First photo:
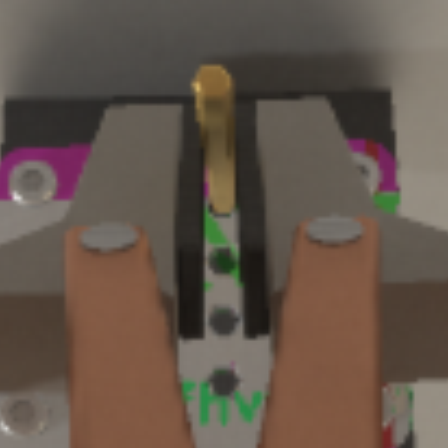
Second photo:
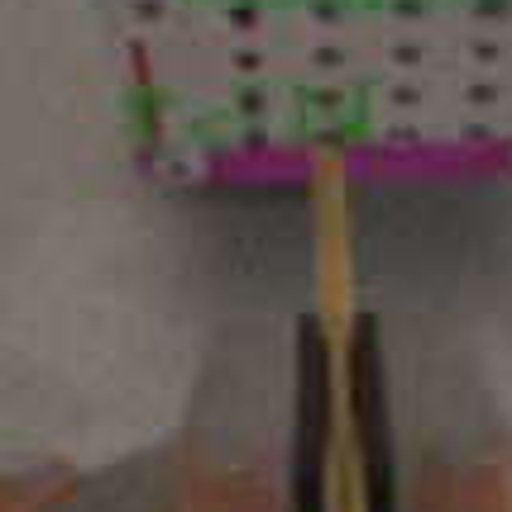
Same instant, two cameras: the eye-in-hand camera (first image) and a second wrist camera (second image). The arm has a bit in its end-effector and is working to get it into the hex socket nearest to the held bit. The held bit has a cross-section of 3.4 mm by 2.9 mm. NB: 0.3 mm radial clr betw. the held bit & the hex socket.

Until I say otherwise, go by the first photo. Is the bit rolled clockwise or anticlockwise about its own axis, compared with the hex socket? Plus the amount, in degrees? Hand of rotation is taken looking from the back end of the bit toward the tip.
Unclear from this view: probably between 10 deg clockwise and 31 deg anticlockwise. A closer look or another angle would help.
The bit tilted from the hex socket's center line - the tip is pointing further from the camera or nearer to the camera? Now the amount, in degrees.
8 deg further
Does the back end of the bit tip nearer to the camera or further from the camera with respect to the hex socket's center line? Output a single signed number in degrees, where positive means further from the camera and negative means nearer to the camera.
-8
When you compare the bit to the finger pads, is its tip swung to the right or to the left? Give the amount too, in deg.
1 deg right
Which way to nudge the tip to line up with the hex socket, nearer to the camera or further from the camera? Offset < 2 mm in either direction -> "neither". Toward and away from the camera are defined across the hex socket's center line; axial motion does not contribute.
neither
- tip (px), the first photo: (223, 201)
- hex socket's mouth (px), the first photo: (221, 202)
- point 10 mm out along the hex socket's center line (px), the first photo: (221, 176)
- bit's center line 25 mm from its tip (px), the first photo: (219, 158)
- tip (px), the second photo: (326, 152)
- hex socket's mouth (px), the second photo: (328, 140)
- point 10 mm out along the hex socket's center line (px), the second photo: (331, 214)
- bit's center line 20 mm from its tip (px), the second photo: (334, 296)
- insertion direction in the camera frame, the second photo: [0.01, -0.83, 0.56]
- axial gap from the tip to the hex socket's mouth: 2.0 mm
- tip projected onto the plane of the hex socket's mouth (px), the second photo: (326, 137)
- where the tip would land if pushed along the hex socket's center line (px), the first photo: (223, 206)
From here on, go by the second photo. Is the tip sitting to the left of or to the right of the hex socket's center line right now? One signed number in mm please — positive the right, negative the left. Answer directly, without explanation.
-0.2
